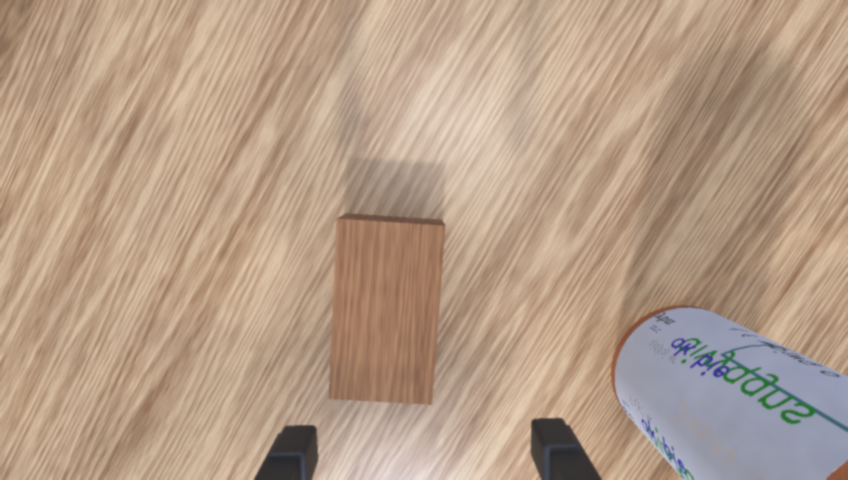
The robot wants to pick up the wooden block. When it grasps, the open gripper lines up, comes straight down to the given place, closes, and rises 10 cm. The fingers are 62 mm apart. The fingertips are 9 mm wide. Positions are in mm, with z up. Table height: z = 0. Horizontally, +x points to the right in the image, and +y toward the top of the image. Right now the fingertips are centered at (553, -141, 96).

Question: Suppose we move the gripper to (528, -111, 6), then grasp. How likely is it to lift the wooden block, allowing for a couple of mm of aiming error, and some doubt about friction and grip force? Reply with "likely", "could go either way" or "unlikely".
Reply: unlikely
